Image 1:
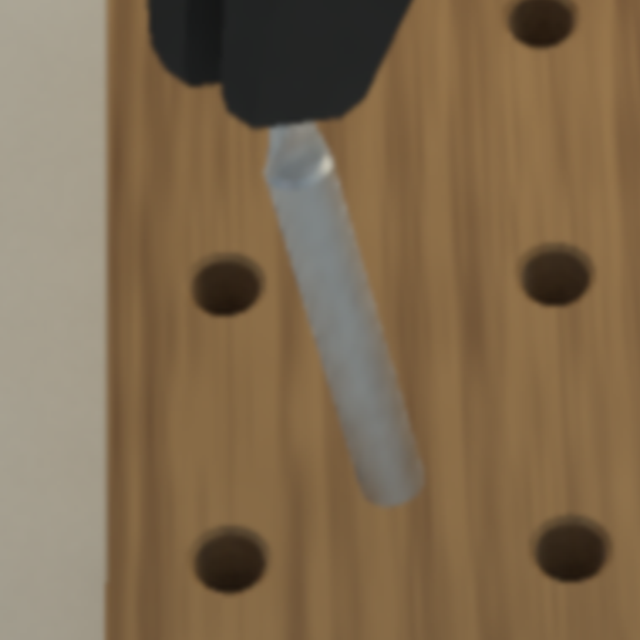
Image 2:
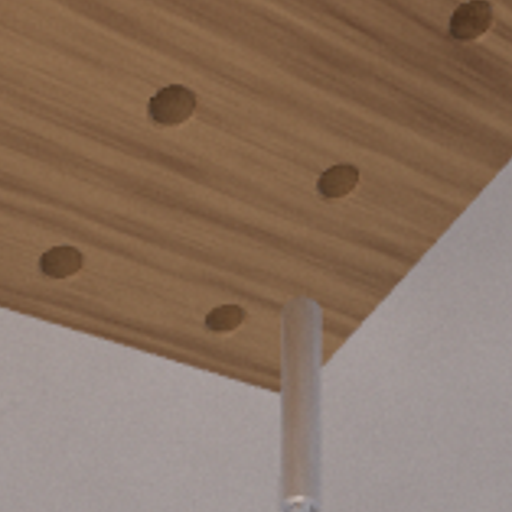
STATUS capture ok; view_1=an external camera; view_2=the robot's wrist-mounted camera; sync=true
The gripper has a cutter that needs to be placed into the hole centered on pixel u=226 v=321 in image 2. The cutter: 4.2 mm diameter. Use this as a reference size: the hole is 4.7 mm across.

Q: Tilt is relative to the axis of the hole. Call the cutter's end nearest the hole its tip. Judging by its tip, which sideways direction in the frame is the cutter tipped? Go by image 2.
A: Right
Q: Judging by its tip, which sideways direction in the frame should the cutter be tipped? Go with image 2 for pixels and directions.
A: Left
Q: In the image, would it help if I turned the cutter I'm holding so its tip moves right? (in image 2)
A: No
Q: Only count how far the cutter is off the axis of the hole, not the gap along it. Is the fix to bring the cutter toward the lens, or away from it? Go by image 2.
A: Away from the lens, 6.6 mm.
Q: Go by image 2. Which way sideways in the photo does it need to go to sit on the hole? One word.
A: left
